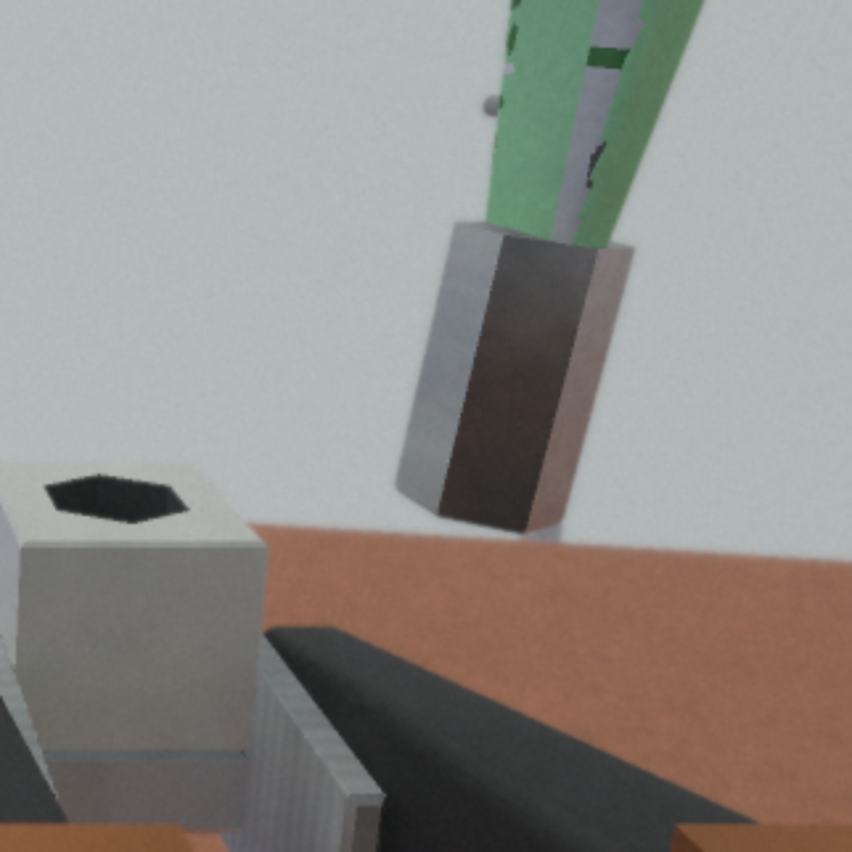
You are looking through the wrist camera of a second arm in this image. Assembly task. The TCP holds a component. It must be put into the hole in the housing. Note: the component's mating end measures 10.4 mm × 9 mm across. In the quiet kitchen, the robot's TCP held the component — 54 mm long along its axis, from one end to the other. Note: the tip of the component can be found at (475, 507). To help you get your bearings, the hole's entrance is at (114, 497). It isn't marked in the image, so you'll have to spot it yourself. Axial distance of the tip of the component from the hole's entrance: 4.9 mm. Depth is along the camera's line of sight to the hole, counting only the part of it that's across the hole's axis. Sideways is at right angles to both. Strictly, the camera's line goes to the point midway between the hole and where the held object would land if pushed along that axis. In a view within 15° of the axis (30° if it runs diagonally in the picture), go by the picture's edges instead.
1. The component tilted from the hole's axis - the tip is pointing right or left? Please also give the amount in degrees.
6° left

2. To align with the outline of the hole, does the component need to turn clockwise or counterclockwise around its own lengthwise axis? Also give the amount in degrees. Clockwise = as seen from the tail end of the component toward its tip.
7° clockwise

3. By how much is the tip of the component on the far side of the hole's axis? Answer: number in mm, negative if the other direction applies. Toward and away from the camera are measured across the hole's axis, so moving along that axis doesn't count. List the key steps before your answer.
Tip at (475, 507), hole at (114, 497)
Gap along the axis ≈ 4.9 mm
Pushed straight in, it lands at (466, 576)
Its miss has a component of 36.9 px toward the camera
Scale that way ≈ 4.63 px/mm
Offset = 36.9 / 4.63 = 8.0 mm
Final answer: -8.0

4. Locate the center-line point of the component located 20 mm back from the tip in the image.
(549, 208)

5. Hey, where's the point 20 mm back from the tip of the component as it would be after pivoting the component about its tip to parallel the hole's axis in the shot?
(515, 206)

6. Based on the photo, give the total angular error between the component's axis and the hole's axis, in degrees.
6
